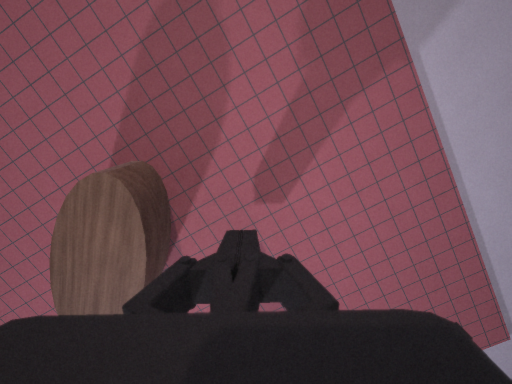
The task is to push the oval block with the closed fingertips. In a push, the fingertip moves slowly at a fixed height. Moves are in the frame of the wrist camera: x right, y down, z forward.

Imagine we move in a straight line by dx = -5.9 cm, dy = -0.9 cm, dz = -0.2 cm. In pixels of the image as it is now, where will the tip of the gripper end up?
(134, 227)

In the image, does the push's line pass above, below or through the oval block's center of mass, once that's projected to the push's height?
Above it

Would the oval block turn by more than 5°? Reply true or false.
true

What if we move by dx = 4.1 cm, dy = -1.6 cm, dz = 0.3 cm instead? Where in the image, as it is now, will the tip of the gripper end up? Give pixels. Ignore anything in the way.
(314, 214)

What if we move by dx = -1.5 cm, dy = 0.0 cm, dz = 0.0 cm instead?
(214, 243)

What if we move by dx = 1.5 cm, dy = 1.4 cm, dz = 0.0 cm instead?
(268, 268)

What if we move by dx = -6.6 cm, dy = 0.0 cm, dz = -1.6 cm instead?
(106, 250)

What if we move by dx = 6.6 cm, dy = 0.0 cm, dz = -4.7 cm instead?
(416, 270)
